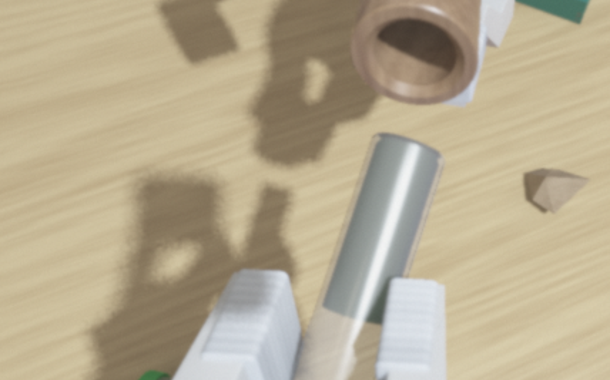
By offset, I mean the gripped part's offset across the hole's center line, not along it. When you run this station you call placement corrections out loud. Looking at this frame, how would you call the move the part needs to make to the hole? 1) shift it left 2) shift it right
1
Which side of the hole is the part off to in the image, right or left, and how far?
Right, 1.4 mm
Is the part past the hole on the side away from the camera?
Yes
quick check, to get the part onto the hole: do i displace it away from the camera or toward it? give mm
toward the camera, 9.9 mm
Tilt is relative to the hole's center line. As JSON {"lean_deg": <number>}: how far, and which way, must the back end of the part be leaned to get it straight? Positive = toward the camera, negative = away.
{"lean_deg": 28}
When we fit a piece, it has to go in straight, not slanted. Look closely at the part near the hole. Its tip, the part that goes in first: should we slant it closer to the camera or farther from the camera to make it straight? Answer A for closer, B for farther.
B
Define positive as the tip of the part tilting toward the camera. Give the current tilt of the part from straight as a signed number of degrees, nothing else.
28
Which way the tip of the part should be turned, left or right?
It should be turned to the left.
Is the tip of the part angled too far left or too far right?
Too far right
